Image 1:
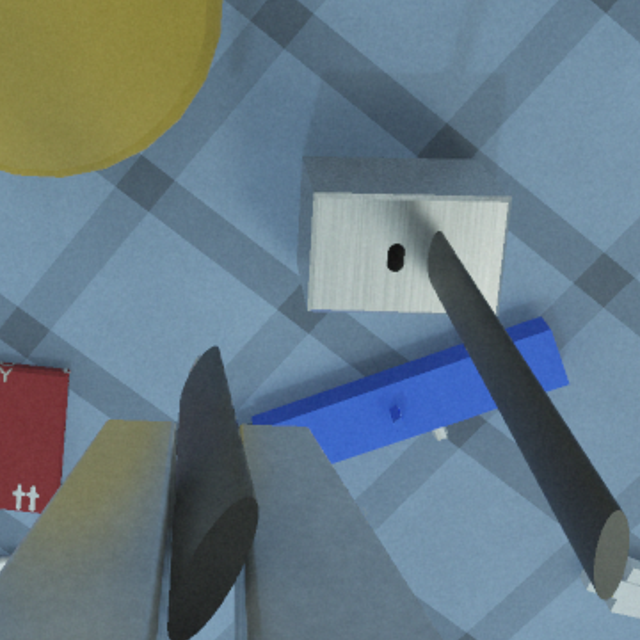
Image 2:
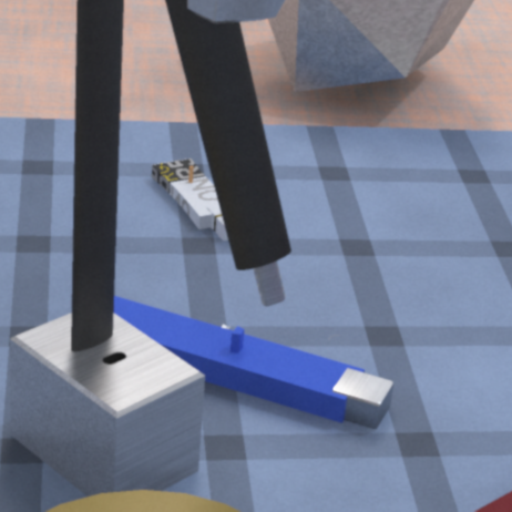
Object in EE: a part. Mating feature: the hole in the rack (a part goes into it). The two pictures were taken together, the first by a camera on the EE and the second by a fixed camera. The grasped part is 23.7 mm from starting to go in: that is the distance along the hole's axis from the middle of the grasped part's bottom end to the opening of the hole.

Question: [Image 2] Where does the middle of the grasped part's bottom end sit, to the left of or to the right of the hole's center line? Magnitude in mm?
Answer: 25.0 mm right
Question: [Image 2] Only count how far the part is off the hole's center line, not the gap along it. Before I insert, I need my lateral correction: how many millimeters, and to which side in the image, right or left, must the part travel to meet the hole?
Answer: 25.0 mm, left
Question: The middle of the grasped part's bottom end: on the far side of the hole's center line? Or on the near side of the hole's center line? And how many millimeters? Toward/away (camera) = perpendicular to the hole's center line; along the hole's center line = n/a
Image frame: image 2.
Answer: 16.2 mm to the near side
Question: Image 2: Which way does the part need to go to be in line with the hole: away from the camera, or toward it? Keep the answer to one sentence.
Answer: It needs to go away from the camera.
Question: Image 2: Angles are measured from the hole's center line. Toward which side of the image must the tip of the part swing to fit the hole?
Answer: Left
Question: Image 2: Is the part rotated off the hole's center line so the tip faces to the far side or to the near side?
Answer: far side
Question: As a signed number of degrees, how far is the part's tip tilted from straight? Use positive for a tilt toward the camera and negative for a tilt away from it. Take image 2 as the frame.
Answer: -12.7°
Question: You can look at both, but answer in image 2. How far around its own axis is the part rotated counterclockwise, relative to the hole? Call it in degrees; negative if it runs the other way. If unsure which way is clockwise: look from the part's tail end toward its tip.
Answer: -28.0
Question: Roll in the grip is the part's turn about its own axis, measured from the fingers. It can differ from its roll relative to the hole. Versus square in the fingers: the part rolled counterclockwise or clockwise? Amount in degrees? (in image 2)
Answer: 27.7 degrees clockwise
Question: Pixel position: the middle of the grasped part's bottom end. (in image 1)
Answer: x=199, y=368
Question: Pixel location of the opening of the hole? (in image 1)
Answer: x=396, y=257
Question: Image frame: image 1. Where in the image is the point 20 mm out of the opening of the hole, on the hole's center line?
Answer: x=422, y=312
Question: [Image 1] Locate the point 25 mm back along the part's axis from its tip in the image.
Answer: x=201, y=400
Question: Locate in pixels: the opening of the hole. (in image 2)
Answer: x=114, y=358
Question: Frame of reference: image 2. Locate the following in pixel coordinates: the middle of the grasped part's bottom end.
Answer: x=273, y=300
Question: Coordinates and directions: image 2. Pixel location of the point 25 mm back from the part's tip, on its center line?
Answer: x=244, y=179
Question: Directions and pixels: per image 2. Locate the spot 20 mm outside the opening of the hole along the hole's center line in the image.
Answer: x=117, y=257
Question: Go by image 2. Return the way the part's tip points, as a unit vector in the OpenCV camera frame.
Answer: [0.13, 0.74, 0.67]
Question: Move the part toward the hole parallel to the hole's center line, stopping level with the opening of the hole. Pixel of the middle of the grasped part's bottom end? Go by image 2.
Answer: x=262, y=423
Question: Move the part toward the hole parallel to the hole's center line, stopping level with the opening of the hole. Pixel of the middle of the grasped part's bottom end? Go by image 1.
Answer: x=201, y=297
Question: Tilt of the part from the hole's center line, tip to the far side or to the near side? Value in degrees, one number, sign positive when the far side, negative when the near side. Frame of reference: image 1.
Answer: 18.4
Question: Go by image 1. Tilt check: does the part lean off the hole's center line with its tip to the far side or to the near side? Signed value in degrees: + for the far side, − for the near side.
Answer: 18.4
